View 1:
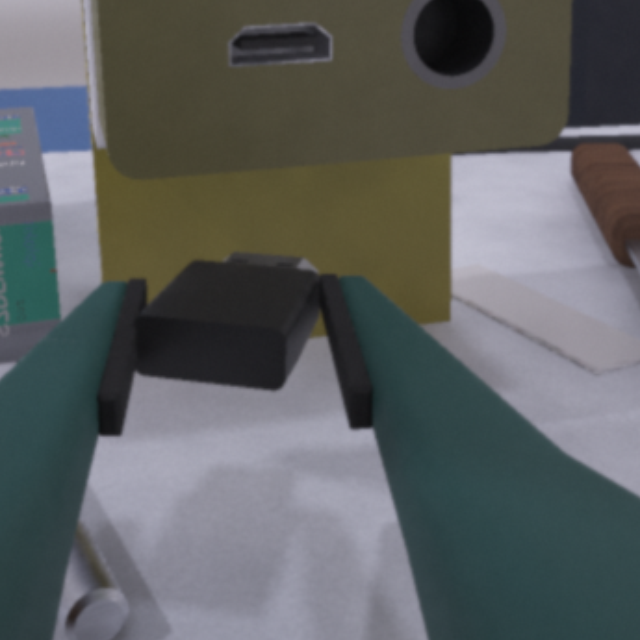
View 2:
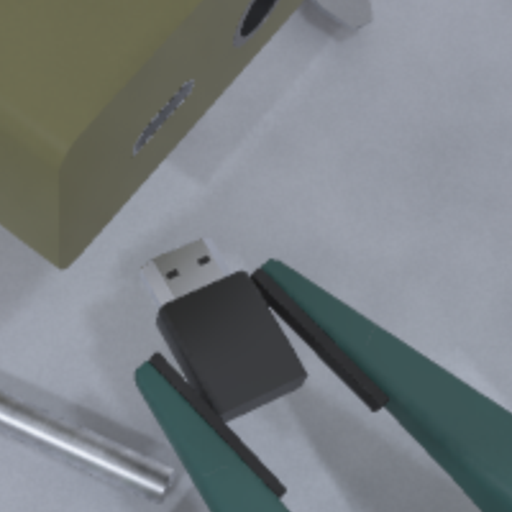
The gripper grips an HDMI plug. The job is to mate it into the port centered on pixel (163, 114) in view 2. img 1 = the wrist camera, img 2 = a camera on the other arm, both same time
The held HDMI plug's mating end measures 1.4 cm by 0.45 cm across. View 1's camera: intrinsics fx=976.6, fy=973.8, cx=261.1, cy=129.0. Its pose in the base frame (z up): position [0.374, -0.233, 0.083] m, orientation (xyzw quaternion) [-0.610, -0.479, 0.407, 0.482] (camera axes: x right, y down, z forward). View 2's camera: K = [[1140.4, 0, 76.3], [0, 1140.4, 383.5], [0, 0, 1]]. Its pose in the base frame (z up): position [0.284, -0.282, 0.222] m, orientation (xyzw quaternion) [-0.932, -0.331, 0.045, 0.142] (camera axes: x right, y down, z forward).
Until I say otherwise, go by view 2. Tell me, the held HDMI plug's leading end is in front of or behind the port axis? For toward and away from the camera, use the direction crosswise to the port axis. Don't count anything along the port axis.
behind
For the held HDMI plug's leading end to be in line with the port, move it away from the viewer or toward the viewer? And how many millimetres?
25.3 mm toward
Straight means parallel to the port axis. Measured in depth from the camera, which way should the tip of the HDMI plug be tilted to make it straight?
Toward the camera
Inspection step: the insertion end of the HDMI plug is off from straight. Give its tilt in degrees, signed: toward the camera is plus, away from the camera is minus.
-13.7°
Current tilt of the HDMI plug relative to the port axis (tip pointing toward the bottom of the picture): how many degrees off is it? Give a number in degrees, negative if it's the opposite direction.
-20.9
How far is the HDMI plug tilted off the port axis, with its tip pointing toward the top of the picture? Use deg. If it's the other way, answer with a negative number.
20.9
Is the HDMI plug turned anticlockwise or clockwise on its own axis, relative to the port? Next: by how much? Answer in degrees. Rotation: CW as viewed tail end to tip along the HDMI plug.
3.2° clockwise
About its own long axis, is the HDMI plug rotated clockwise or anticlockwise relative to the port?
clockwise
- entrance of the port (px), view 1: (280, 44)
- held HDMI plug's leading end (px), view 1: (268, 269)
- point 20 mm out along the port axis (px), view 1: (317, 61)
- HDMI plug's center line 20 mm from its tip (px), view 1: (232, 319)
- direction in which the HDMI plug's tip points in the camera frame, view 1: [0.22, -0.15, 0.96]
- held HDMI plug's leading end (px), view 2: (175, 253)
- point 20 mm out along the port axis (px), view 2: (269, 189)
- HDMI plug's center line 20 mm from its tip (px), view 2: (230, 348)
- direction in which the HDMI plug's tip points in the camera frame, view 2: [-0.44, -0.84, 0.31]
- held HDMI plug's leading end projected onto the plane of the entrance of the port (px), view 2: (132, 222)
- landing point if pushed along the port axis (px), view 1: (254, 248)
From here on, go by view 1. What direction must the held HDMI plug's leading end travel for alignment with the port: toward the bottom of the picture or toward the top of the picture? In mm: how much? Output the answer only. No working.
30.2 mm up
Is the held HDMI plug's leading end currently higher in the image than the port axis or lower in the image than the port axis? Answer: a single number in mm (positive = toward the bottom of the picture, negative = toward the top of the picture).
30.2
